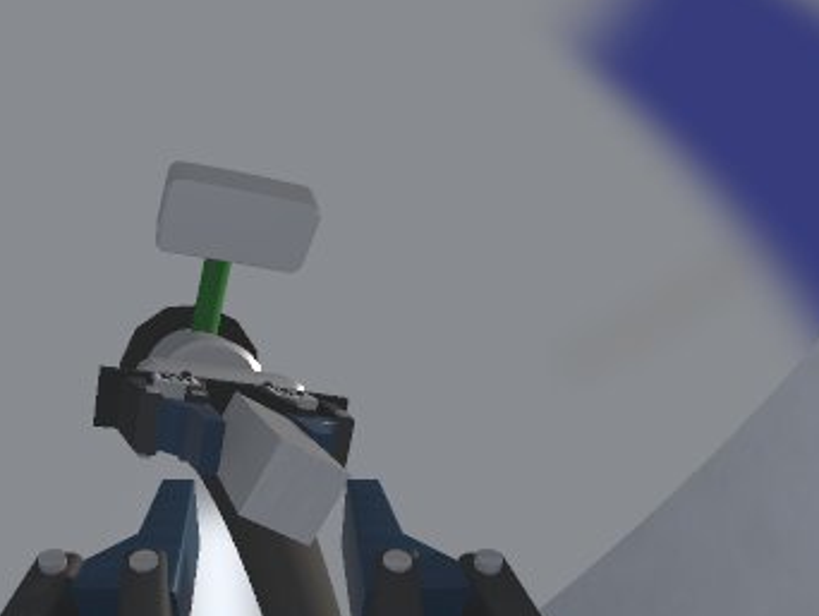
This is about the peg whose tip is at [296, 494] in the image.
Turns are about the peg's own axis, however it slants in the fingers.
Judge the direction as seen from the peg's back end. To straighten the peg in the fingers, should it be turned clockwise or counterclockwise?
clockwise
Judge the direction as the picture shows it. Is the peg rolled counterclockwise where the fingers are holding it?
no
